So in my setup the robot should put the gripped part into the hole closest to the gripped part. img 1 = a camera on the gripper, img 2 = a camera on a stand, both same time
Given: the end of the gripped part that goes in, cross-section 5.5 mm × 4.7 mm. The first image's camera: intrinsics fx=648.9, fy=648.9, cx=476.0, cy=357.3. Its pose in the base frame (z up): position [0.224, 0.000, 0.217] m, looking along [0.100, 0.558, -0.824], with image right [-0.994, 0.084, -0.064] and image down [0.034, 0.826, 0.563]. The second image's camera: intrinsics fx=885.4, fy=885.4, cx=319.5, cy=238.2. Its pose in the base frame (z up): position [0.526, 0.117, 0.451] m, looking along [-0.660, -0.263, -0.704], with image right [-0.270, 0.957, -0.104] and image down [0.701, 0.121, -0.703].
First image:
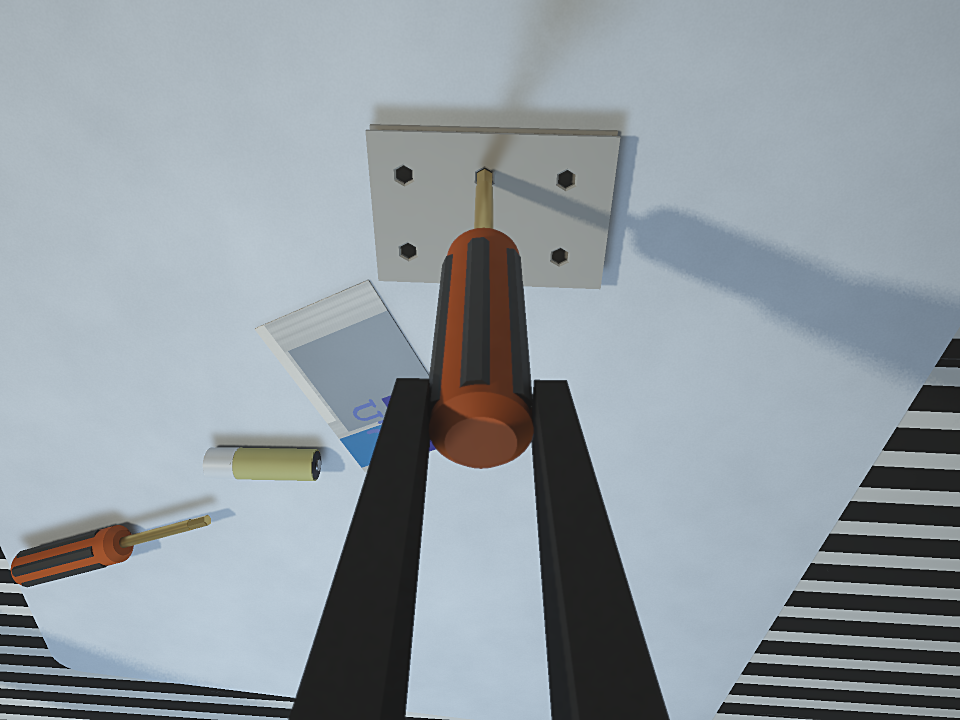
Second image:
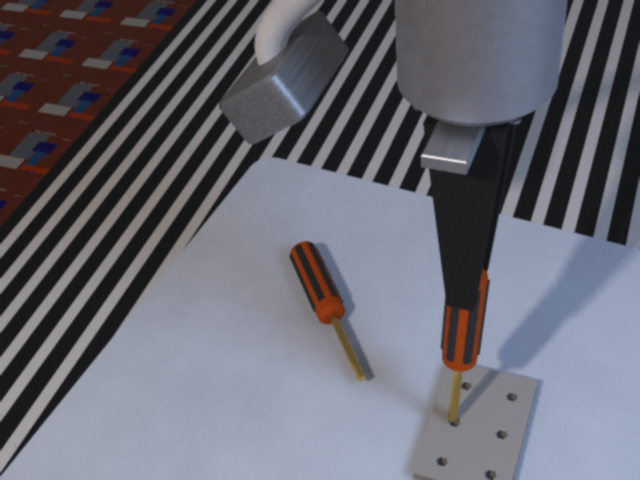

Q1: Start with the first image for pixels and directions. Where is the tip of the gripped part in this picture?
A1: [484, 176]
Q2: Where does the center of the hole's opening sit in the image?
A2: [484, 177]
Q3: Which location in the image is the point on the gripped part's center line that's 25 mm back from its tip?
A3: [484, 209]
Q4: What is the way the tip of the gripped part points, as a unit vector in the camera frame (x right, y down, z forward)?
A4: [0.02, -0.61, 0.79]
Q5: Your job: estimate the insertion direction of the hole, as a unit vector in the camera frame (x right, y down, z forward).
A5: [0.06, -0.56, 0.82]
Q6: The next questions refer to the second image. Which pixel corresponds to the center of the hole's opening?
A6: [454, 421]
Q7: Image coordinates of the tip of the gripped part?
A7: [452, 418]
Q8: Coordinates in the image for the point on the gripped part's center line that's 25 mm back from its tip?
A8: [455, 392]
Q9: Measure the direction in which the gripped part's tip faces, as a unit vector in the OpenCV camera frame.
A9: [0.04, 0.72, 0.69]
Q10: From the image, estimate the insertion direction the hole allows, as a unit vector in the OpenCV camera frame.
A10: [0.10, 0.70, 0.70]
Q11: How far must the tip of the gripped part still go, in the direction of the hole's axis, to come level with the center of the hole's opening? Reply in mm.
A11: 2.6 mm
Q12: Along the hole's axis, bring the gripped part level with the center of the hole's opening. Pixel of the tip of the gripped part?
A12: [452, 421]
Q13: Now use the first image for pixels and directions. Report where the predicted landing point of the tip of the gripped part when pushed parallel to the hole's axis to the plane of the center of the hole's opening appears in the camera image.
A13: [484, 174]
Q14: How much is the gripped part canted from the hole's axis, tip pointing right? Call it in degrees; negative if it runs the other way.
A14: -3
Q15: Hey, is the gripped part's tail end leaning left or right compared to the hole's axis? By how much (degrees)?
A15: 3° right
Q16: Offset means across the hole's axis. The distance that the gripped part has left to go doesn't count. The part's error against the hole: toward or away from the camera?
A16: Toward
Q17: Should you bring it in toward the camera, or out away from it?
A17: Out away from it
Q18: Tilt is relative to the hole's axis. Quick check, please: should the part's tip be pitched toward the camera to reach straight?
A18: No
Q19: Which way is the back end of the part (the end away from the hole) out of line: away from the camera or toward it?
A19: Away from the camera
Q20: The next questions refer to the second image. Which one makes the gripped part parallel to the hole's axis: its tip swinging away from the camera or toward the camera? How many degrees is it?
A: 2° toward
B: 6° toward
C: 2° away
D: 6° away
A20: C
